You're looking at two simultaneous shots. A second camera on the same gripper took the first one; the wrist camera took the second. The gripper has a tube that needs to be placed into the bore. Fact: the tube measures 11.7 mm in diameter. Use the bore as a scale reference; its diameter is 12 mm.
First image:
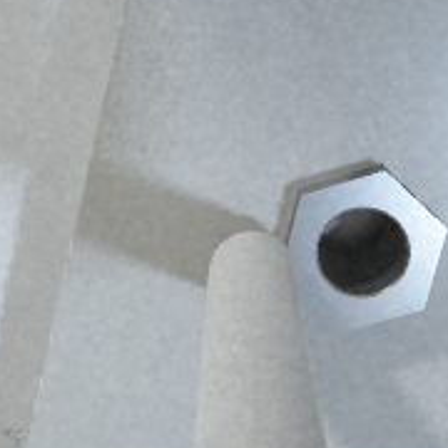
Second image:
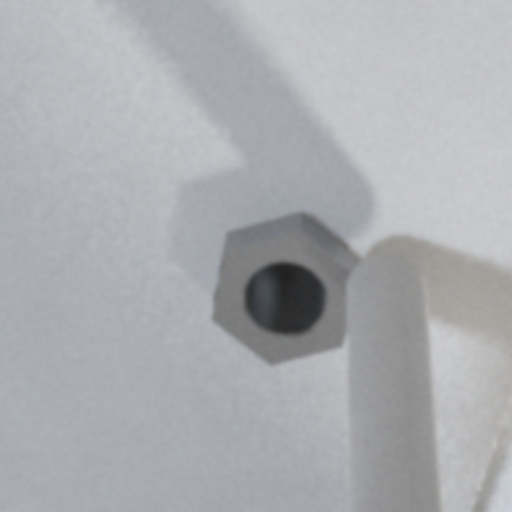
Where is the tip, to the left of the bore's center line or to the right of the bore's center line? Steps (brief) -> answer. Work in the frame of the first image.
Tip at (252, 273), bore at (362, 252)
Gap along the axis ≈ 1.3 mm
Pushed straight in, it lands at (252, 270)
Its miss has a component of 110.1 px to the left
Scale that way ≈ 7.45 px/mm
Offset = 110.1 / 7.45 = 14.8 mm
So: Left

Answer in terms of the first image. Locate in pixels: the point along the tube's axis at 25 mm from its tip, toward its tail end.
(254, 322)

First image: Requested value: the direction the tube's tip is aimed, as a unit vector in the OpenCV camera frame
[0.09, -0.24, 0.97]

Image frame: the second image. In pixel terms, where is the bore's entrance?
(285, 300)

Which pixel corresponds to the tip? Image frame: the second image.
(386, 289)

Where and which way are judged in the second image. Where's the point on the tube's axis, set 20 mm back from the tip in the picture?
(389, 365)

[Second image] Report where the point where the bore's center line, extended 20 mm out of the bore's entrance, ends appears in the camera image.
(281, 375)

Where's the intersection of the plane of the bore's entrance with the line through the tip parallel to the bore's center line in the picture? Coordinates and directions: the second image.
(386, 285)
